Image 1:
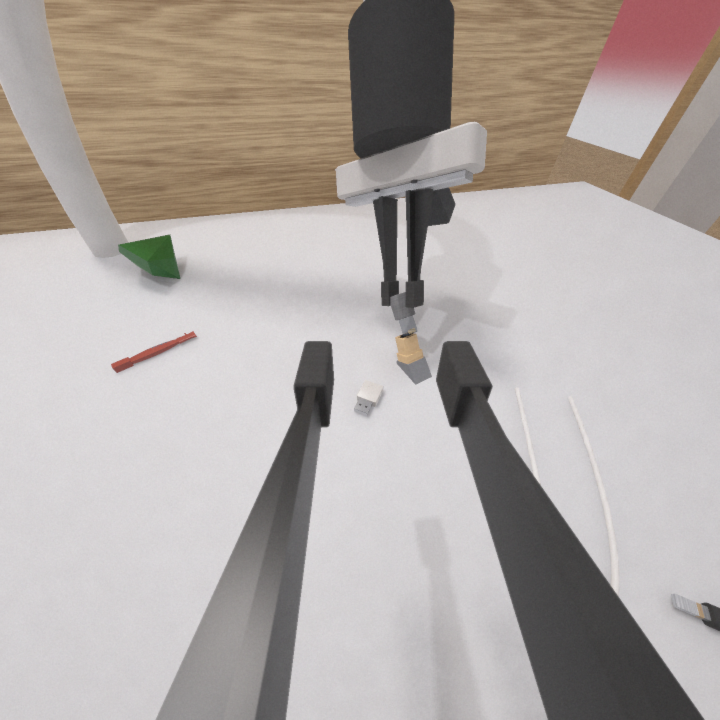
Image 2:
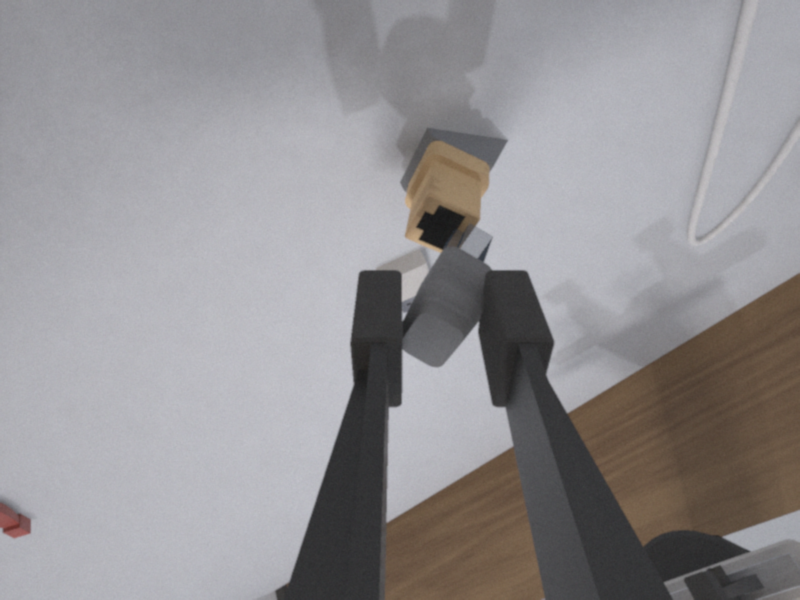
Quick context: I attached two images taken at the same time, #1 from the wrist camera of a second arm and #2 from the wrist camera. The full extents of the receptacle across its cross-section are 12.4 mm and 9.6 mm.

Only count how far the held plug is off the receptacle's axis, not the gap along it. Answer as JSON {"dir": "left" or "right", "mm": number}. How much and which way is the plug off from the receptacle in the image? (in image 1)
{"dir": "right", "mm": 4.7}
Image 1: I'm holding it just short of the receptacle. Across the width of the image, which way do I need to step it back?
To the left.
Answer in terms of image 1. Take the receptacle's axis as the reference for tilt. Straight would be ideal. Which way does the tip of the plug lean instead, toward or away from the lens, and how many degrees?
Toward the lens, 11°
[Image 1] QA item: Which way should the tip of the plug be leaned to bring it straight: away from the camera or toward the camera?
The tip should be leaned 11° away from the camera.
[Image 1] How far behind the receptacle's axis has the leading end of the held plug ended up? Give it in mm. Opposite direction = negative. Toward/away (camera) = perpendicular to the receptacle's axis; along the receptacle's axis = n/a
-6.6
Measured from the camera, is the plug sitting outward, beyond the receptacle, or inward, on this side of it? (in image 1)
Inward
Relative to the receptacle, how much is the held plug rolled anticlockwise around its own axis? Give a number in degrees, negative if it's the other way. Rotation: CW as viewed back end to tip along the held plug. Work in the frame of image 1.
1
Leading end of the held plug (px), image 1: [410, 333]
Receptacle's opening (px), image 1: [405, 335]
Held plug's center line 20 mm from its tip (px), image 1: [403, 312]
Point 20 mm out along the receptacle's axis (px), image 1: [401, 314]
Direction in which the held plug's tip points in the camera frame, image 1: [0.32, 0.94, 0.12]
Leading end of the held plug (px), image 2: [470, 245]
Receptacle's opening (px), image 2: [441, 228]
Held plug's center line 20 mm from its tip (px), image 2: [450, 292]
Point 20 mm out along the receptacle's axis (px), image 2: [434, 282]
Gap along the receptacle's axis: 2.6 mm
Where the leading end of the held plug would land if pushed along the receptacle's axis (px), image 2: [470, 239]
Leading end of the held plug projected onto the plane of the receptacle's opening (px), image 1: [411, 336]
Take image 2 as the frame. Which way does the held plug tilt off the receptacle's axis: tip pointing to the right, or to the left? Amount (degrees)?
11° right
